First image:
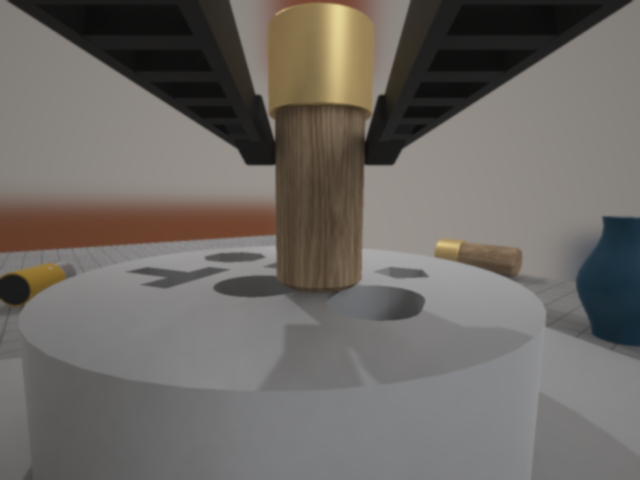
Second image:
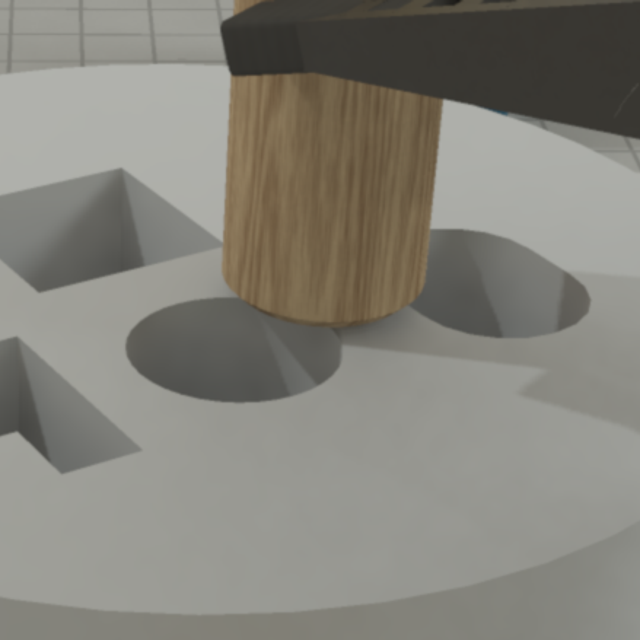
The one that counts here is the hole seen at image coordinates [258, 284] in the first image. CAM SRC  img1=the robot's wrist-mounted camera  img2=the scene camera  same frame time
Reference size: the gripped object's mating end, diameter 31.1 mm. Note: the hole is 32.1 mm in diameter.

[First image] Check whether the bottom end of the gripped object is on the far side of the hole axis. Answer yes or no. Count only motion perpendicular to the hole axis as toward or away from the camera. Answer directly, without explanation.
no
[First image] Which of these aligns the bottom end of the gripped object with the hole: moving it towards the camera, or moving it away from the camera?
away
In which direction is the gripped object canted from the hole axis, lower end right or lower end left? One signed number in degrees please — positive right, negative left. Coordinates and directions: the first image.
0
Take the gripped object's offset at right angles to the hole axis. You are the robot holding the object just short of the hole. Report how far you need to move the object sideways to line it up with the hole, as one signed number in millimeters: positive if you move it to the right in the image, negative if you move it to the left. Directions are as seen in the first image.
-22.3 mm
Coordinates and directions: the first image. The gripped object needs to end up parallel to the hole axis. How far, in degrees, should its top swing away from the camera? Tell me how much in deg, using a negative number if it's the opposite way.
1
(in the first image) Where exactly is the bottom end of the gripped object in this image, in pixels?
(319, 281)
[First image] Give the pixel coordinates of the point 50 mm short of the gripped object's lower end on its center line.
(320, 142)
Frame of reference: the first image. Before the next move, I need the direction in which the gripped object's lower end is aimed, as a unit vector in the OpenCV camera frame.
[-0.01, 0.99, 0.13]
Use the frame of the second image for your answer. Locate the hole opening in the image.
(234, 347)
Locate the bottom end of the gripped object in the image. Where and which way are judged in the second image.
(322, 284)
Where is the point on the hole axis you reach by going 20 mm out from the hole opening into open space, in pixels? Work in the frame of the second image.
(239, 224)
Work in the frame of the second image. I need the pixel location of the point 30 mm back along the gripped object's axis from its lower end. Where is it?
(335, 101)
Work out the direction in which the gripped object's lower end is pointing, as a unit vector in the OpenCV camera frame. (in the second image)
[-0.03, 0.83, 0.56]
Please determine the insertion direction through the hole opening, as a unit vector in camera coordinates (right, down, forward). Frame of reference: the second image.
[-0.02, 0.84, 0.55]
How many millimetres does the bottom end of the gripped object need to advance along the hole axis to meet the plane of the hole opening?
1.6 mm
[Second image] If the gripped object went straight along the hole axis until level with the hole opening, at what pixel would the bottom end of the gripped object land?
(321, 293)
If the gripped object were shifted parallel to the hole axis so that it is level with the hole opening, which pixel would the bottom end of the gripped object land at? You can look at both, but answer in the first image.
(319, 286)
